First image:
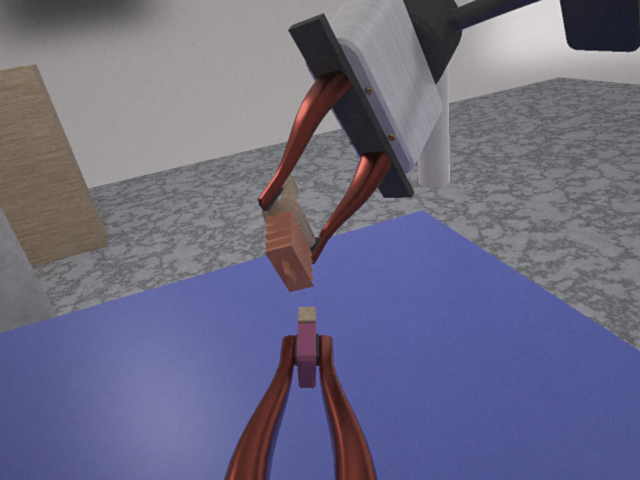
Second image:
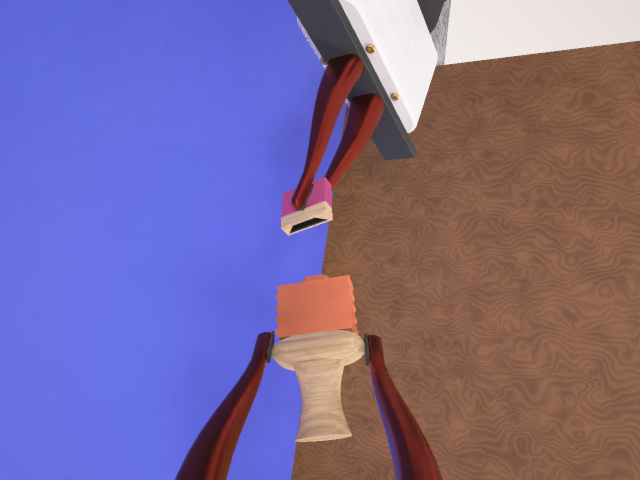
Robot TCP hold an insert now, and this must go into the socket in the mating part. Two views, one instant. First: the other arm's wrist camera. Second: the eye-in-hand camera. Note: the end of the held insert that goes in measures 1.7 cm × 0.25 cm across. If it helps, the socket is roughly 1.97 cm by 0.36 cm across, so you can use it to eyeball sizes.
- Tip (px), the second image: (314, 276)
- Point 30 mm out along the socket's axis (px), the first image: (309, 270)
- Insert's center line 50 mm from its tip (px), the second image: (320, 386)
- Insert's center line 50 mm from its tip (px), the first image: (289, 207)
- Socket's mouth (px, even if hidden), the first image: (307, 323)
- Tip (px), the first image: (290, 279)
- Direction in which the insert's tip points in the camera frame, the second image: [-0.05, -0.82, 0.57]
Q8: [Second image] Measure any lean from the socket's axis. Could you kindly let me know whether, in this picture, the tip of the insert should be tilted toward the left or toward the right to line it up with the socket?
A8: The tip should be tilted toward the right.
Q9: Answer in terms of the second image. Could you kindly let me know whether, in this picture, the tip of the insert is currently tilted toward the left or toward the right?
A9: The tip is tilted toward the left.
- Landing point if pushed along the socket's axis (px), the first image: (288, 324)
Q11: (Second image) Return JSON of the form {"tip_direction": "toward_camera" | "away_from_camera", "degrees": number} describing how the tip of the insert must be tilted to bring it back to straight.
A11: {"tip_direction": "away_from_camera", "degrees": 2.1}
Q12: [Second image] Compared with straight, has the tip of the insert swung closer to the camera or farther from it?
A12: closer
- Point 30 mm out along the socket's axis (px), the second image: (304, 277)
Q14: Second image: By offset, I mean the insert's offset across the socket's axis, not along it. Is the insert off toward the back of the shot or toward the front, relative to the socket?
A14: Toward the back
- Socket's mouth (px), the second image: (306, 224)
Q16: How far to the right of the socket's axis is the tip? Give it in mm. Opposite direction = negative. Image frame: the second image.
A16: 4.3
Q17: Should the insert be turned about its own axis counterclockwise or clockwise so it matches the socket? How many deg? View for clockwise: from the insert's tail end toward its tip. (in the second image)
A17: Counterclockwise, 17.5°
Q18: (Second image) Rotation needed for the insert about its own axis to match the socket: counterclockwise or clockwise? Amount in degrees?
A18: Counterclockwise, 17.5°
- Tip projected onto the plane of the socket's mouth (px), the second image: (314, 234)
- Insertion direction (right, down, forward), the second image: [0.00, -0.80, 0.60]
